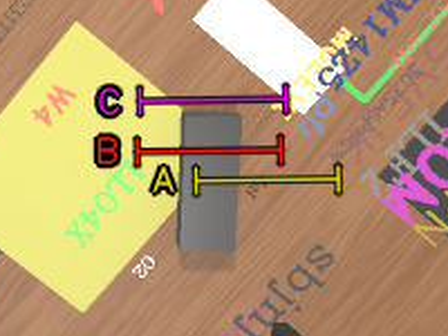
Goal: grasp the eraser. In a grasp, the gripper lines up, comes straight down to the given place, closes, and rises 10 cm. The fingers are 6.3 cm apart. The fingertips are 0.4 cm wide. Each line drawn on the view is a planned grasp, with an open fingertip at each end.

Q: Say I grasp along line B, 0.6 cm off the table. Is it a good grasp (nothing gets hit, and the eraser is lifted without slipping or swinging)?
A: Yes.
